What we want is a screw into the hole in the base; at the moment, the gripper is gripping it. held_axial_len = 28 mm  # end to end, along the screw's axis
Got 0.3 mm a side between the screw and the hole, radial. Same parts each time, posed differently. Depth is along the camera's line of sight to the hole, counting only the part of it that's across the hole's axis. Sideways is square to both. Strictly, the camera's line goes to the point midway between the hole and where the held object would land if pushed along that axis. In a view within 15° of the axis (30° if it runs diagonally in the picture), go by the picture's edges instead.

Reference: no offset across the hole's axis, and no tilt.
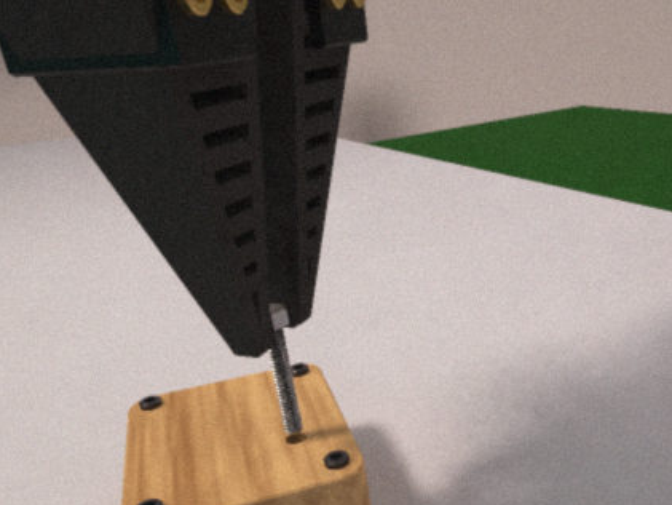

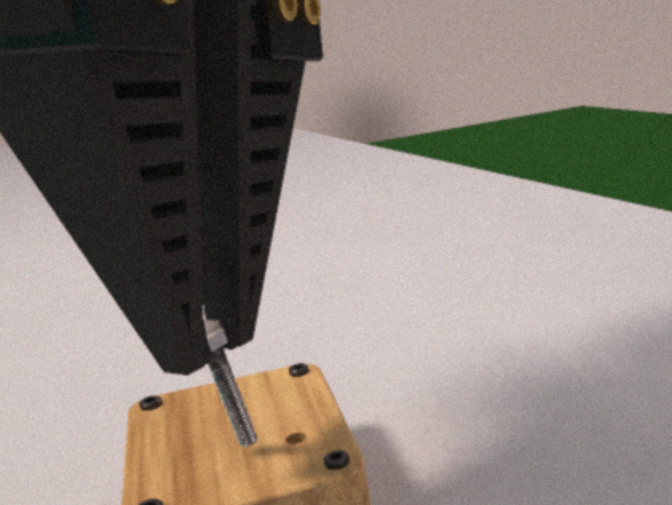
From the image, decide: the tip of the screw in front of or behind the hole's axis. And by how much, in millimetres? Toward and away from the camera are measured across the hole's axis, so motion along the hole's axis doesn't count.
In front, 1.5 mm

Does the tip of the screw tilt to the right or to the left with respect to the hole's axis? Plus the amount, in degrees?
Right, 5 degrees

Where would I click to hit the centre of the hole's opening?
(295, 438)

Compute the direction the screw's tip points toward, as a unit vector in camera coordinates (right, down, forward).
[0.11, 0.80, 0.59]

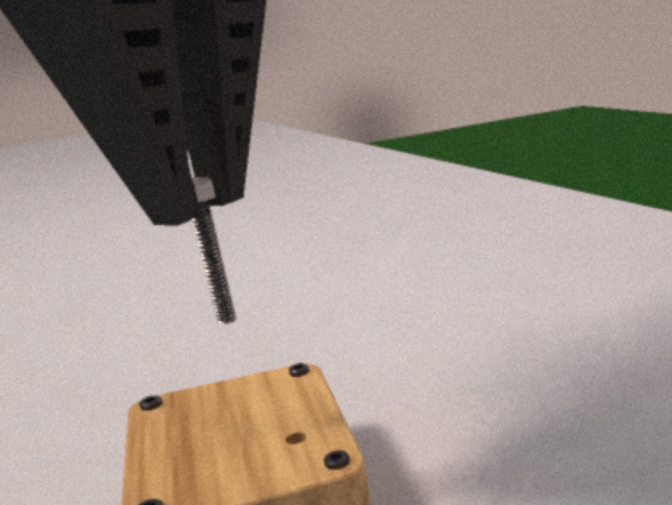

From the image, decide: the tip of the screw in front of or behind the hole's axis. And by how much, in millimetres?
Behind, 6.0 mm

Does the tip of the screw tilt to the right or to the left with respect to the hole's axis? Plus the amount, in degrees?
0 degrees

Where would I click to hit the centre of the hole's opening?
(295, 438)

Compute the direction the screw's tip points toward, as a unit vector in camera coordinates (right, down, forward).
[0.06, 0.88, 0.47]

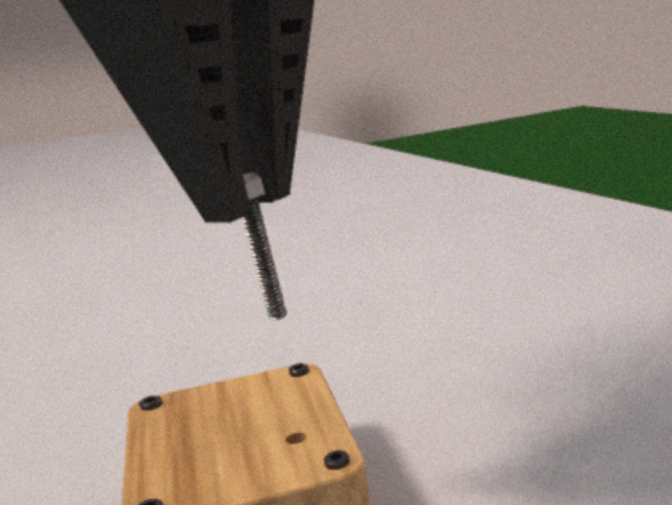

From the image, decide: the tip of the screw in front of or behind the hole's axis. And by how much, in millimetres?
Behind, 3.3 mm

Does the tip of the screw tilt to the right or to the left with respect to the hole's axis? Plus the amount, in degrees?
Right, 3 degrees

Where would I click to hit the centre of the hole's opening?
(295, 438)

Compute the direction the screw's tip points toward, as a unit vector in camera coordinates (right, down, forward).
[0.10, 0.86, 0.51]

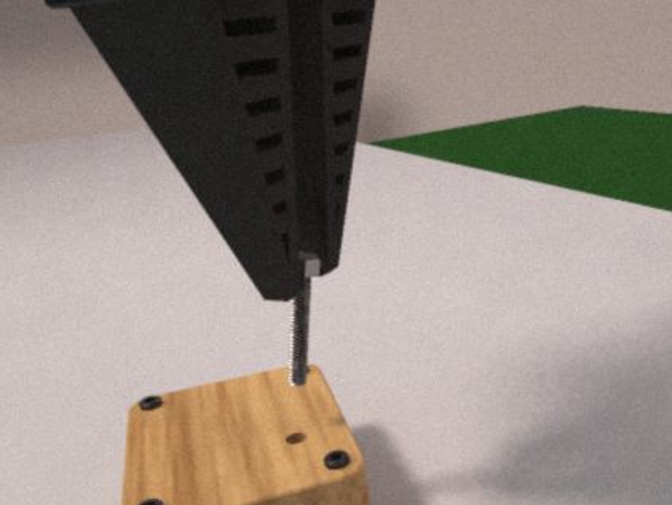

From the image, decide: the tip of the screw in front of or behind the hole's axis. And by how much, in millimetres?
Behind, 3.9 mm

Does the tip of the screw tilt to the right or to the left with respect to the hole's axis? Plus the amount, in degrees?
Left, 12 degrees

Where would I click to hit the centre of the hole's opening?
(295, 438)

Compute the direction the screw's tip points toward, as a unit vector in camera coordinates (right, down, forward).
[-0.14, 0.89, 0.43]

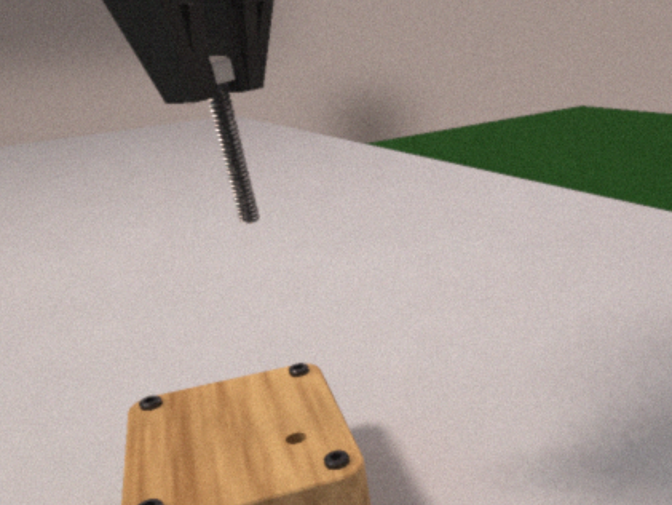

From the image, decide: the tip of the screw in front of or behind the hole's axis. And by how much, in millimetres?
Behind, 3.4 mm

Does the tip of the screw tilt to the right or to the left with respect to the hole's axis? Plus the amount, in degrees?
Right, 2 degrees

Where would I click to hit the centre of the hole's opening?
(295, 438)

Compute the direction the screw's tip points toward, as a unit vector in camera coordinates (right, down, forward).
[0.06, 0.81, 0.58]

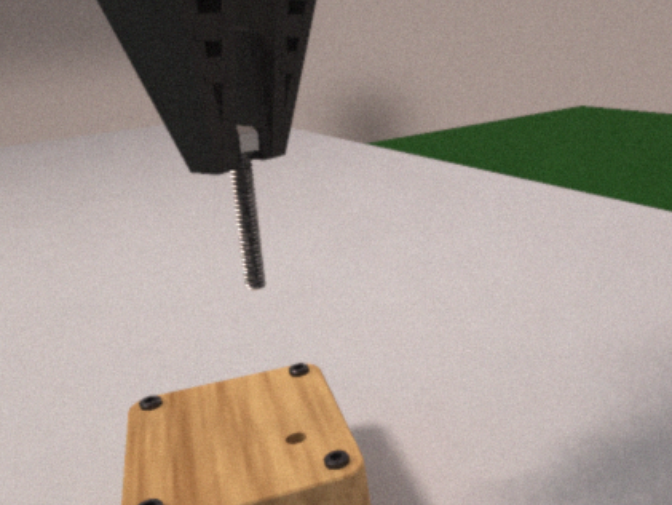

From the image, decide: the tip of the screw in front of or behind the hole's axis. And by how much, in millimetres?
In front, 3.7 mm

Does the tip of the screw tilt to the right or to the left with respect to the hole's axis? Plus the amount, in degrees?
Left, 5 degrees

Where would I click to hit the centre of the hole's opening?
(295, 438)

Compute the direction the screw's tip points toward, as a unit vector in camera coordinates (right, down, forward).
[-0.03, 0.87, 0.49]

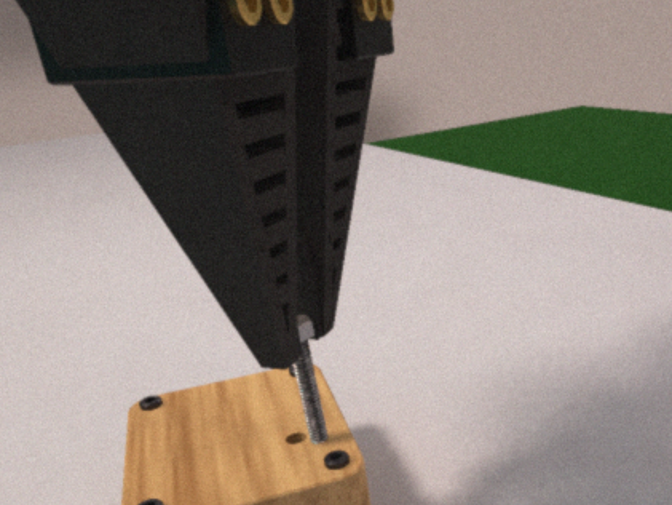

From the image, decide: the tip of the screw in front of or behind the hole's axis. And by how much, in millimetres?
In front, 3.0 mm

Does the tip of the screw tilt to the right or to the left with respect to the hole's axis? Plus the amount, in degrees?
Right, 1 degree

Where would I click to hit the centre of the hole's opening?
(295, 438)

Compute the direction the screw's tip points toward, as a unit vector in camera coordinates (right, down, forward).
[0.08, 0.86, 0.50]
